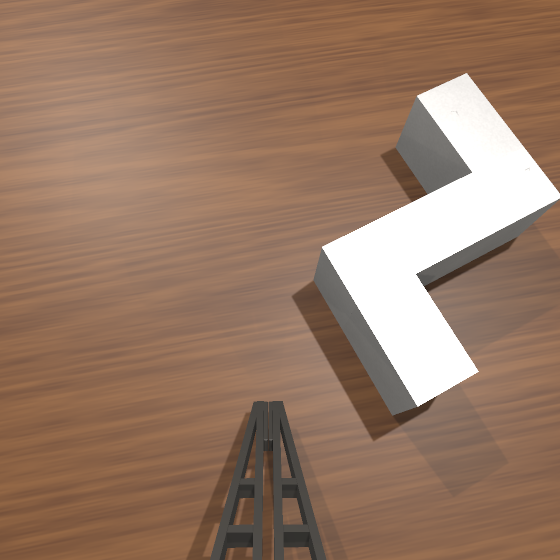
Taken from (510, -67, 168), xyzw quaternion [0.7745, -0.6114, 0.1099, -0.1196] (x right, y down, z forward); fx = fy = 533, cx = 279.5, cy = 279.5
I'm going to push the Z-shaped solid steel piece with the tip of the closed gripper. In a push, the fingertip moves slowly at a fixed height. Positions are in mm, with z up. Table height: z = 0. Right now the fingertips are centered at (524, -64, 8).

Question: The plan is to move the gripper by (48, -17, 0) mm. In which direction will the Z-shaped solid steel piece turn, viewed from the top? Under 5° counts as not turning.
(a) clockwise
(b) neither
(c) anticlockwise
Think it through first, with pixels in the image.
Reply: The push goes from (268, 406) to (355, 270).
In the image, it goes mostly up.
The center of mass is at (430, 241). Projected to the push's height, it's at (424, 249).
The push's line passes left of the center of mass.
Pushing up, left of the center of mass, turns it clockwise.
Answer: a

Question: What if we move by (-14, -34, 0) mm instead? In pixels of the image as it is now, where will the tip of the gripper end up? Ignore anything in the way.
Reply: (374, 485)

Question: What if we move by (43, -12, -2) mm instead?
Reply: (334, 283)

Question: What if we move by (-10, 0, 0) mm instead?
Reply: (259, 442)
